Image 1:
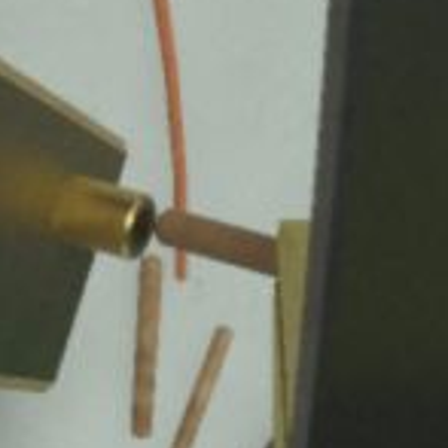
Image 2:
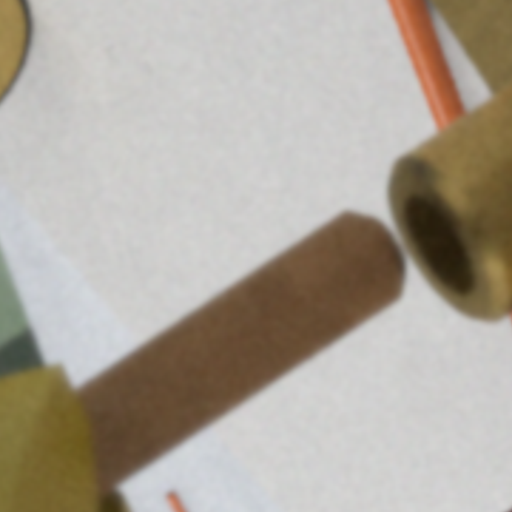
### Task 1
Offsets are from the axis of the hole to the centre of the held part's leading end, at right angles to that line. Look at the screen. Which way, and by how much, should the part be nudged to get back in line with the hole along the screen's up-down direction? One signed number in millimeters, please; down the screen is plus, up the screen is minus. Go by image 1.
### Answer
+0.9 mm

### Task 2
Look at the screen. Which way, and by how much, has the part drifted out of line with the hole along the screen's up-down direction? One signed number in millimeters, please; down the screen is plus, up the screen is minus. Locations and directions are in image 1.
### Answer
-0.9 mm

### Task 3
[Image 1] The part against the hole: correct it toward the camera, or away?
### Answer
toward the camera

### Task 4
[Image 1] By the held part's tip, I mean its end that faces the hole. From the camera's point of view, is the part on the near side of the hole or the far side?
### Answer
The far side.
